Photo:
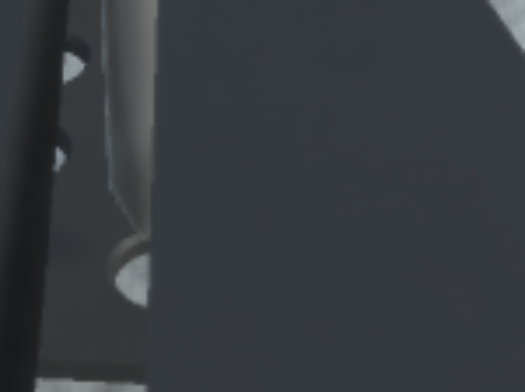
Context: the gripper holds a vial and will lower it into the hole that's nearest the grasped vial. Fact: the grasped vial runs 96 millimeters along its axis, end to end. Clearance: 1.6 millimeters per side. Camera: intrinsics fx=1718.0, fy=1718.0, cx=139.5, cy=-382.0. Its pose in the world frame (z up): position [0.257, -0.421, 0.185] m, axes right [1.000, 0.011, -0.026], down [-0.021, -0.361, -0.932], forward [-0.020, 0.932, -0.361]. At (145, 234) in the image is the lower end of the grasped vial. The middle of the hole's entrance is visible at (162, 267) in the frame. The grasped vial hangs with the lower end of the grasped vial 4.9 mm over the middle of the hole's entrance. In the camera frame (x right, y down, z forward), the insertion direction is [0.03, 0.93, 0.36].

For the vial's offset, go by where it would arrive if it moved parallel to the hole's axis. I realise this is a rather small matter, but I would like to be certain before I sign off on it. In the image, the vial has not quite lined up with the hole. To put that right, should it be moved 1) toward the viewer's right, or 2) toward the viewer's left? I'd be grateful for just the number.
1
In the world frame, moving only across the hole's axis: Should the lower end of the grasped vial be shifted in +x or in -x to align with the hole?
+x
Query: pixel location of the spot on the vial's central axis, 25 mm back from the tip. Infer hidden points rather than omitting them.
(140, 51)
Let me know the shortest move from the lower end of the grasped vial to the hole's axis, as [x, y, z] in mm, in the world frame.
[1.8, 0.1, 0.0]
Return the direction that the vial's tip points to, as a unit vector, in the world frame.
[0.00, 0.00, -1.00]
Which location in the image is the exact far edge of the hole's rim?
(161, 233)
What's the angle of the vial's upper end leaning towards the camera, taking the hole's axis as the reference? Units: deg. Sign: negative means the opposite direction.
0
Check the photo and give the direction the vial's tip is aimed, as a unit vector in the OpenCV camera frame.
[0.03, 0.93, 0.36]
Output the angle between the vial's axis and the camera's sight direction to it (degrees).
49 degrees
